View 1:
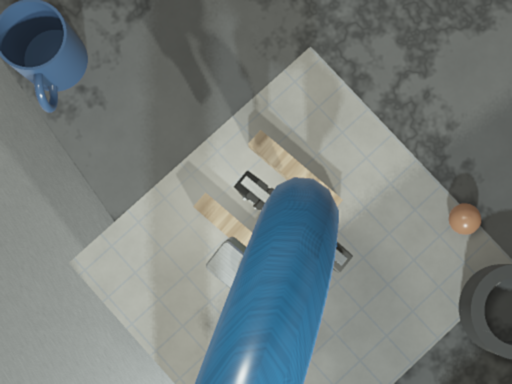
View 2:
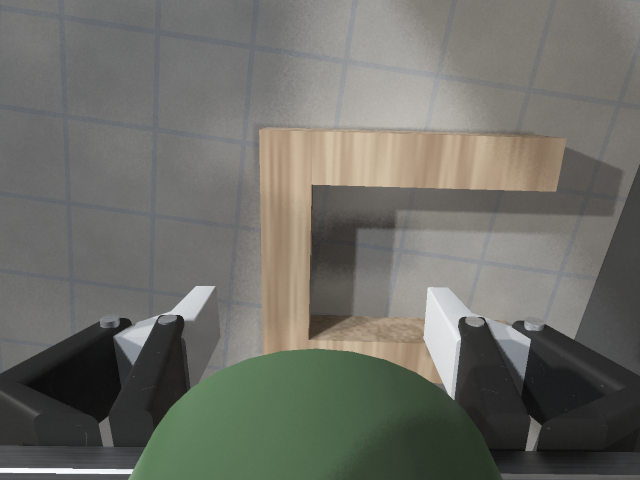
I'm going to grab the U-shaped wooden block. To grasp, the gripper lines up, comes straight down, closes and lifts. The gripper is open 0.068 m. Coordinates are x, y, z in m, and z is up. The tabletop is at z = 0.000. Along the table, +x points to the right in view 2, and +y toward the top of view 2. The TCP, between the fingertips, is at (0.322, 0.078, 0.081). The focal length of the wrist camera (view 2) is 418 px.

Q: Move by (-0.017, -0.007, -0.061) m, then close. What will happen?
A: It's held firmly, and lifts cleanly.

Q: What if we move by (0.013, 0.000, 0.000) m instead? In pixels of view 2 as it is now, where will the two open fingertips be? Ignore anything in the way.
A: (257, 312) and (464, 314)

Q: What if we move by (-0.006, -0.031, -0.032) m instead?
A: (229, 342) and (389, 344)

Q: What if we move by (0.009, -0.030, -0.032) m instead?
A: (263, 340) and (423, 341)

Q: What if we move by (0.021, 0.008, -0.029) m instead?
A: (290, 260) and (465, 260)

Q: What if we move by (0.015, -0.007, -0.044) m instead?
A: (278, 281) and (435, 281)

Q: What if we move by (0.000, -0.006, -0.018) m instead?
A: (231, 304) and (413, 305)
